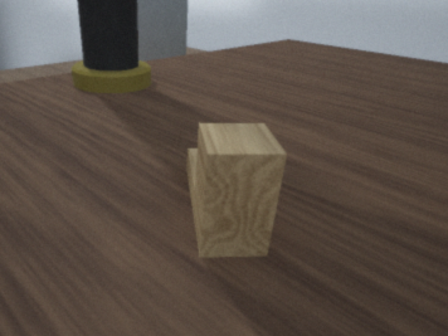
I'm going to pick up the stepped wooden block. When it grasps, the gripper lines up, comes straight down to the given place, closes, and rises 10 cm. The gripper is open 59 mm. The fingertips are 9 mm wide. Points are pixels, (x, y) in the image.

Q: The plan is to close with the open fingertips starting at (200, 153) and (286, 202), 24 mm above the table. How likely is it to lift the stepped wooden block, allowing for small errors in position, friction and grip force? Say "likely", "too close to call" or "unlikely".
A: too close to call
